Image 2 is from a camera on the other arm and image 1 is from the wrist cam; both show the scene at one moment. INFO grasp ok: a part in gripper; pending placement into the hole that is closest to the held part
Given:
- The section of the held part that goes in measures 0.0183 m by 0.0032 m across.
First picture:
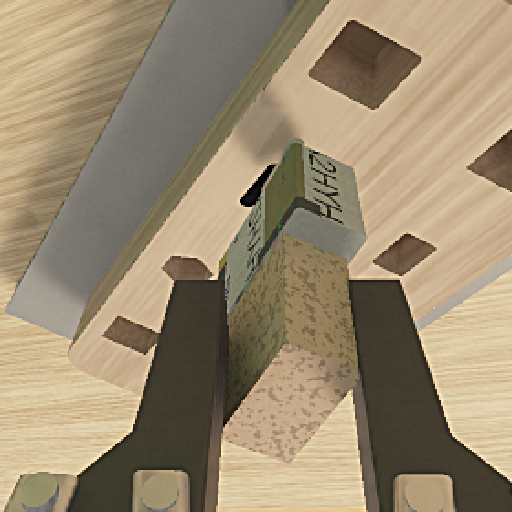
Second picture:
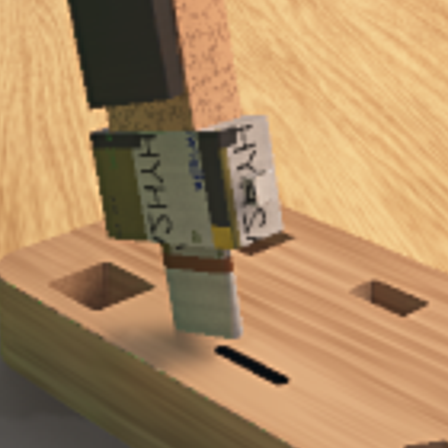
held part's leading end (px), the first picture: x=282, y=165
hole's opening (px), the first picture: x=260, y=186
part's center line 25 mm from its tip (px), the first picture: x=284, y=230
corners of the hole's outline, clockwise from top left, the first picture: x=271, y=161, x=286, y=168, x=250, y=208, x=237, y=202
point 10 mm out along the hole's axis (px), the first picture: x=255, y=215
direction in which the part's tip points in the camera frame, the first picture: [0.05, -0.45, 0.89]
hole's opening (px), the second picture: x=250, y=364
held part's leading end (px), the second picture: x=208, y=332
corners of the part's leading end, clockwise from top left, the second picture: x=174, y=330, x=184, y=325, x=244, y=335, x=234, y=340
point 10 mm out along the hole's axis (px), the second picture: x=252, y=320
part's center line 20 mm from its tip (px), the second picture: x=193, y=238
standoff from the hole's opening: 0.002 m
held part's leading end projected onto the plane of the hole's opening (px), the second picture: x=208, y=342
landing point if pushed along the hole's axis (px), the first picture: x=283, y=159
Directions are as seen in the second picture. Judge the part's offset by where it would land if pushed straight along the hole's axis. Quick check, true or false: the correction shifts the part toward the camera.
True
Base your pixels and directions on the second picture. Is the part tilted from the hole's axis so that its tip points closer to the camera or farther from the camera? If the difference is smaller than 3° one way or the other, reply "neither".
closer
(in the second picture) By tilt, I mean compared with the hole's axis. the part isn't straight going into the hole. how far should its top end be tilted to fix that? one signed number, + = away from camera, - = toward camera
-10°
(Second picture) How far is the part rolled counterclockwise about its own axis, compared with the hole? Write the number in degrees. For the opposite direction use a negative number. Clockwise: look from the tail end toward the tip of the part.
3
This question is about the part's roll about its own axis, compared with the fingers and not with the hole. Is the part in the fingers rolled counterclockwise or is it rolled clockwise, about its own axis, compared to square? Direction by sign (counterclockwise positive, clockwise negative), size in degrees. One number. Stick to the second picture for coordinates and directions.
-29
